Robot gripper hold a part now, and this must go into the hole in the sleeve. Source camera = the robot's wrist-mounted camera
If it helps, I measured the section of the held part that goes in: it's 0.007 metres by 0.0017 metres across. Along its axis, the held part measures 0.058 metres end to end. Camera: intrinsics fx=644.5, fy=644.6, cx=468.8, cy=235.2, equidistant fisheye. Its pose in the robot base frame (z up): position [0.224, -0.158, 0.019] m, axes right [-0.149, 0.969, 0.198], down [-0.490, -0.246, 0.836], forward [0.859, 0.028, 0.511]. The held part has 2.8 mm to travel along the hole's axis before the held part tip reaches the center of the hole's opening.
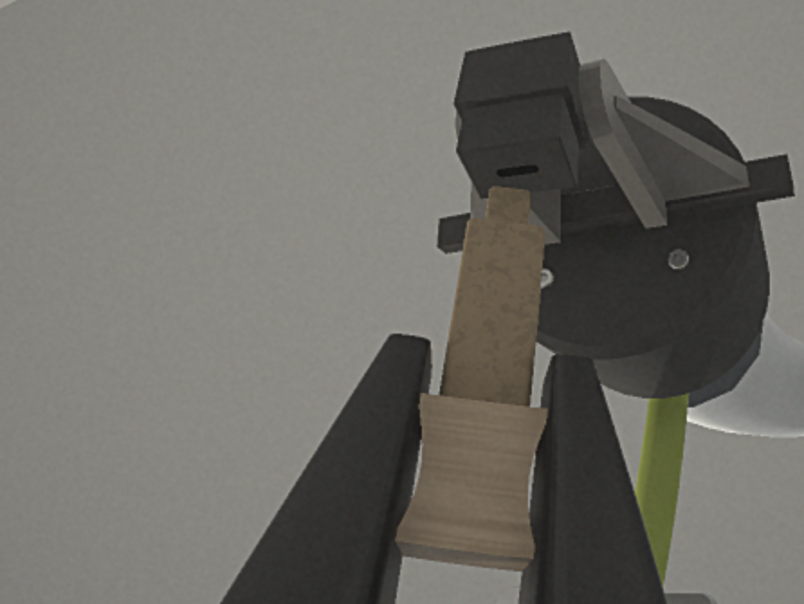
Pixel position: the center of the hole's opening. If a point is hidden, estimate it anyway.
(517, 171)

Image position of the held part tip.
(510, 191)

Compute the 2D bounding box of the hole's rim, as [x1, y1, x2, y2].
[496, 164, 539, 177]

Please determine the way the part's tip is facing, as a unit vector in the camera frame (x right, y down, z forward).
[0.13, -0.80, 0.58]

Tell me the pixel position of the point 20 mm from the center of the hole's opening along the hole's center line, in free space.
(505, 271)

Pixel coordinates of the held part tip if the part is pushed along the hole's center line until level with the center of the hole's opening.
(512, 178)

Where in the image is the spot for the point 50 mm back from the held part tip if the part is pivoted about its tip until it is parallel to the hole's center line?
(471, 494)

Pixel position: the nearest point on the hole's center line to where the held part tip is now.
(516, 183)

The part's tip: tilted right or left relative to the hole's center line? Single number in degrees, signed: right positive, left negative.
0

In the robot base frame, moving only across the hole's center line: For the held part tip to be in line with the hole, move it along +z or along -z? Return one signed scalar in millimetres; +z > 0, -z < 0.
-1.7

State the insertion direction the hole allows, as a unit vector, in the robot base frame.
[0.88, 0.34, -0.35]

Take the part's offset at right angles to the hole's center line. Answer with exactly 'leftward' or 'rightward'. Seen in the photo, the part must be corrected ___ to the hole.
rightward

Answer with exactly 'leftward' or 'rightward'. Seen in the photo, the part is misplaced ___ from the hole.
leftward

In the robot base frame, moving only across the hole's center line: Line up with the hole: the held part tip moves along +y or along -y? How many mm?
+y, 1.0 mm

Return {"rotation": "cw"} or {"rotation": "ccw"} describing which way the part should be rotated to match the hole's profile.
{"rotation": "ccw"}

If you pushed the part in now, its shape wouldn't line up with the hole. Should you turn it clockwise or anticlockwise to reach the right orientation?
Turn it anticlockwise.

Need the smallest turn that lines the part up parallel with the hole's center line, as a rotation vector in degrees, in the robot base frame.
[0, 0, 0]

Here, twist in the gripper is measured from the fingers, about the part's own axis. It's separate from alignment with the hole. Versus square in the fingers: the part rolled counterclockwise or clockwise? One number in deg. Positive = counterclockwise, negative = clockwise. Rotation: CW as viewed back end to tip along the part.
0

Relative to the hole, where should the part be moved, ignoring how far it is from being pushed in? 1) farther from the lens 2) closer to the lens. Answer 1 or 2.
2
